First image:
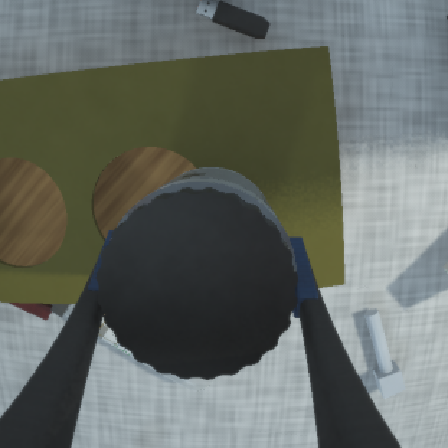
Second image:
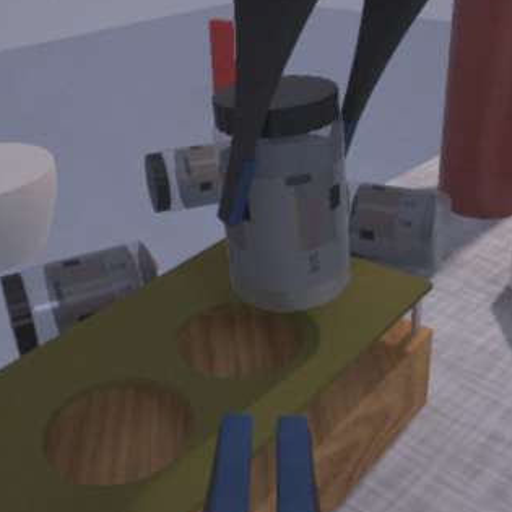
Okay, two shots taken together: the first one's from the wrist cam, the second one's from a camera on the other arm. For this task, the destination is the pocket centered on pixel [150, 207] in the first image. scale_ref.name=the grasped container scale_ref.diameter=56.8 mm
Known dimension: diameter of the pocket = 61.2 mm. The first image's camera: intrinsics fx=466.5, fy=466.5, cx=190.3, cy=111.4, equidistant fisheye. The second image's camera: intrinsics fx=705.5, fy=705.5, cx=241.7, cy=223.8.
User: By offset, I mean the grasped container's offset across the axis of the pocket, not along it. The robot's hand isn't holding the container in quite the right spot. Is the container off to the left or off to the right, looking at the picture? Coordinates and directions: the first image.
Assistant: It's off to the right.
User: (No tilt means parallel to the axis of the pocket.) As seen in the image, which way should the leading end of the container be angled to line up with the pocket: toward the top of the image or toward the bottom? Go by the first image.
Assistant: top
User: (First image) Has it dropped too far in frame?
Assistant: Yes
